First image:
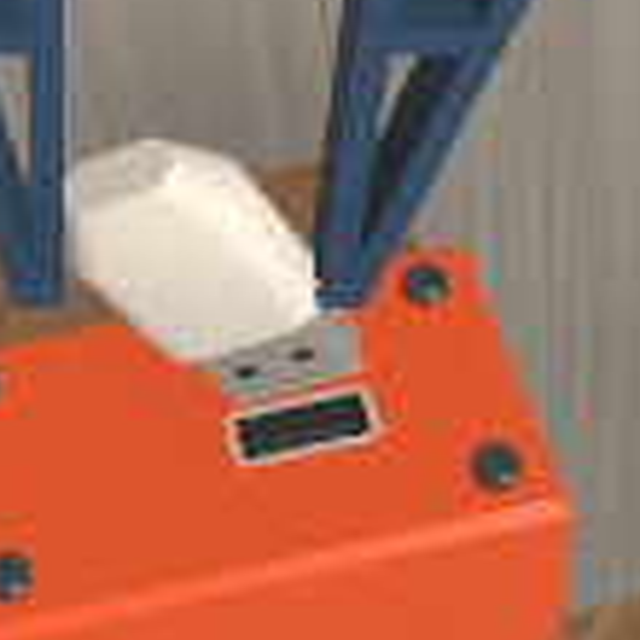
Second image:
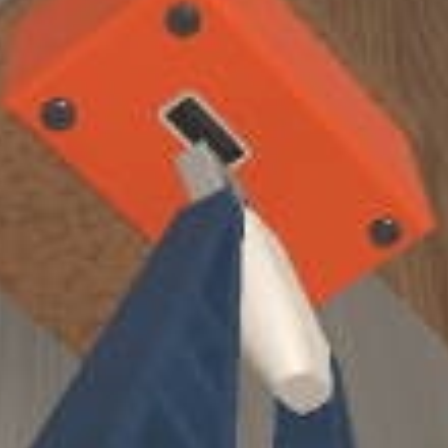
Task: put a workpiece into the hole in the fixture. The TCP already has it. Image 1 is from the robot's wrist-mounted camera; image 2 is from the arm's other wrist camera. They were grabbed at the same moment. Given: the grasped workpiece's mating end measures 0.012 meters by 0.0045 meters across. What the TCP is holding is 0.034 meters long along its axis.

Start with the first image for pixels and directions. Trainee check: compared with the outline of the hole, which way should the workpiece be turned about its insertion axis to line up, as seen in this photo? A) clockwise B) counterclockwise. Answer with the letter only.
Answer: B
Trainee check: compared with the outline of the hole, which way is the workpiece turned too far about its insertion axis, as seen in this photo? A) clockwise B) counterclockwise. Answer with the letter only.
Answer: A
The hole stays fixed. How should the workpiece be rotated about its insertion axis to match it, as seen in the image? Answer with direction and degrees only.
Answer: counterclockwise 10.0 degrees
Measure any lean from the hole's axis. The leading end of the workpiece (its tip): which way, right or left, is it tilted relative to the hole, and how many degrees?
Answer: Right, 21.9°
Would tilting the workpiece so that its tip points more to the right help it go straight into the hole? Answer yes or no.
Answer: no
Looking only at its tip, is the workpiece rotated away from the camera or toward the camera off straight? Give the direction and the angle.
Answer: Away from the camera, 7.0°
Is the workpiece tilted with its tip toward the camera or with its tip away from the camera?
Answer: It's tilted 7.0° with its tip away from the camera.
